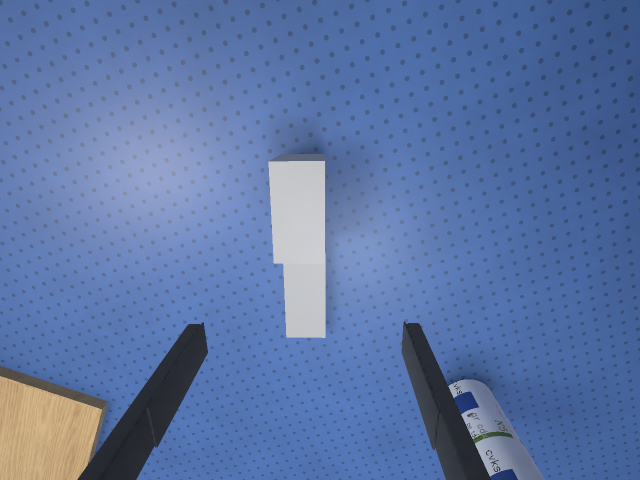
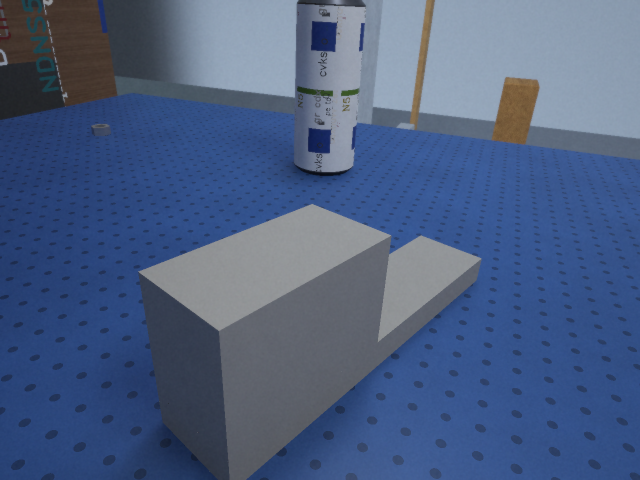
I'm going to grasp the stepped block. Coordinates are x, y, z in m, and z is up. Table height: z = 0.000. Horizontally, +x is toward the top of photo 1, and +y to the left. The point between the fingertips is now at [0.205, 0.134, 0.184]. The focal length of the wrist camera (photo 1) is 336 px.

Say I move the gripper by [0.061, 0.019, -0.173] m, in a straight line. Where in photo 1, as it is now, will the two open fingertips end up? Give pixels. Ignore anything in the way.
[250, 140] and [339, 138]

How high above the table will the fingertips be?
0.011 m

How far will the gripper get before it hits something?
All the way
